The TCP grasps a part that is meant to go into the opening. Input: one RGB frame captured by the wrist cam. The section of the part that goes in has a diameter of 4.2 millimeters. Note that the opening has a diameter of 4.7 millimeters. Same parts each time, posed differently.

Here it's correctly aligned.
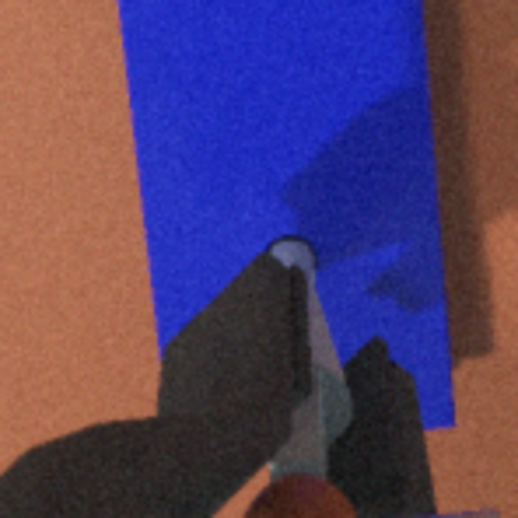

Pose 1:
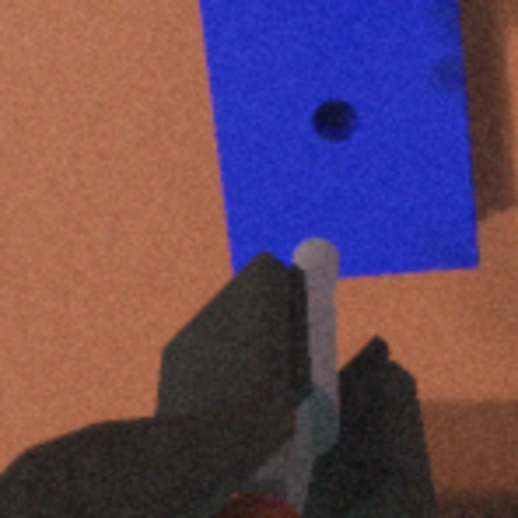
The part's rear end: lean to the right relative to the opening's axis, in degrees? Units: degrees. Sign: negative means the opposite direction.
-5
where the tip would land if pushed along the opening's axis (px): [323, 136]

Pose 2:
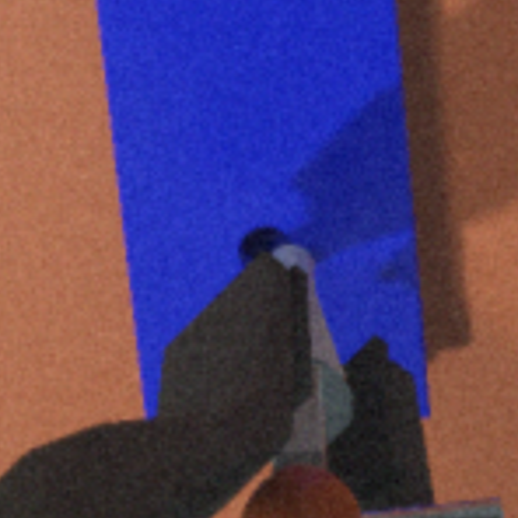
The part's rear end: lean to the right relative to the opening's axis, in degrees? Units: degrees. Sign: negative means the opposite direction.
0
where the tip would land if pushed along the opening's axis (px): [289, 254]

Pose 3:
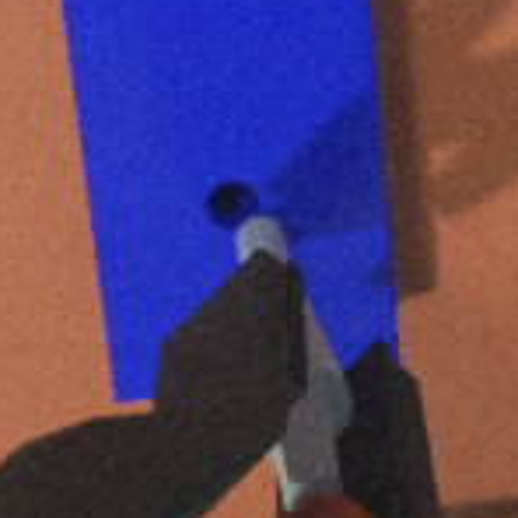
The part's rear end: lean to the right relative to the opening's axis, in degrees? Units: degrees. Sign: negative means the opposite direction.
+4
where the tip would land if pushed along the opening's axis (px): [259, 233]

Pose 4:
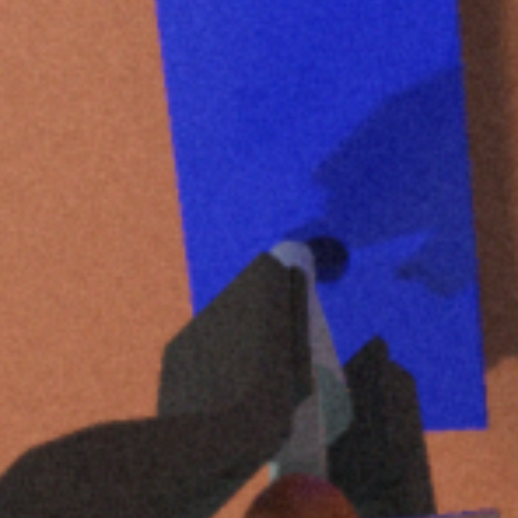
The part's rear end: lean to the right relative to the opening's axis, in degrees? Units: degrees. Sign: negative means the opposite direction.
+5
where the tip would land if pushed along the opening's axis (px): [291, 253]

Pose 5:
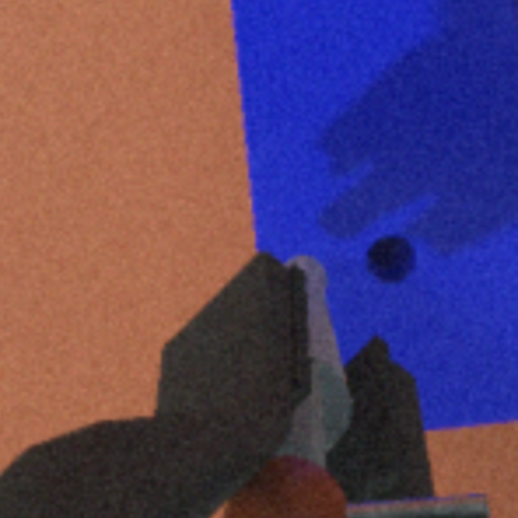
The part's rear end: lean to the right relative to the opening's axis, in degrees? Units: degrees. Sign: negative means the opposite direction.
-3
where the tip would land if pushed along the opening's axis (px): [301, 240]

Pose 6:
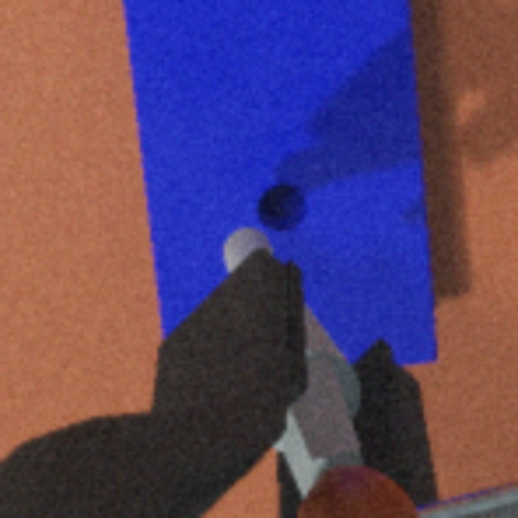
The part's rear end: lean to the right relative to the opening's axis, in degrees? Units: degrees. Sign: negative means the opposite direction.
+9
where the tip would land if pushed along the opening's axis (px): [241, 203]

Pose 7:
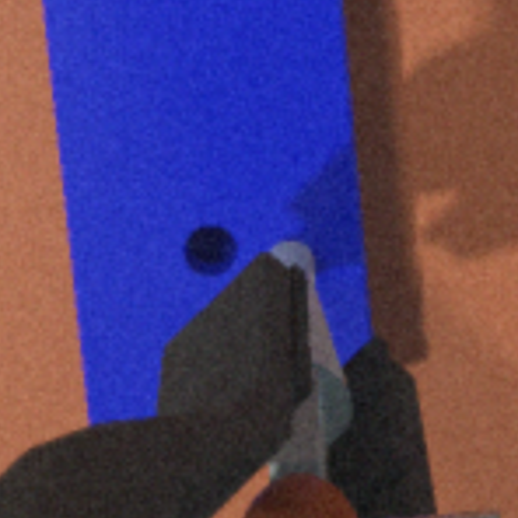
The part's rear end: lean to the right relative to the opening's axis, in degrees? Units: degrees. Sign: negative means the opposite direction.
+2
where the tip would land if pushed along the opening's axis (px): [290, 259]
